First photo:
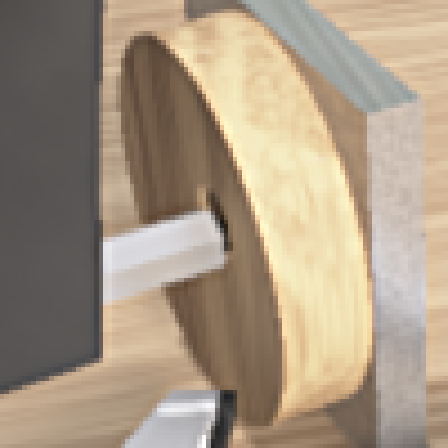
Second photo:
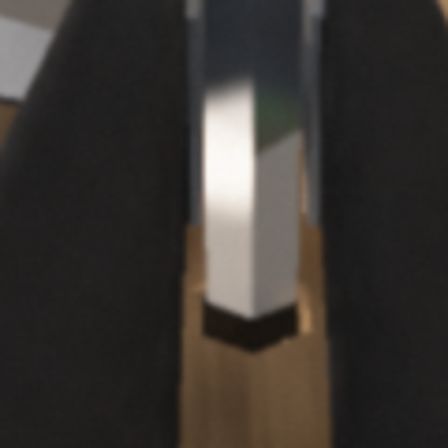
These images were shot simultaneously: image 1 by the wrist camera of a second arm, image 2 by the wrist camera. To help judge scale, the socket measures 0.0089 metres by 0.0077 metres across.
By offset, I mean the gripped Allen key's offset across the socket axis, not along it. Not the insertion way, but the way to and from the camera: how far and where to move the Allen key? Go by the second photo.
2.2 mm closer to the camera
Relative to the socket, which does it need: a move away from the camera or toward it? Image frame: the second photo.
toward
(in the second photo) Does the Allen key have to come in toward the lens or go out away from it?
in
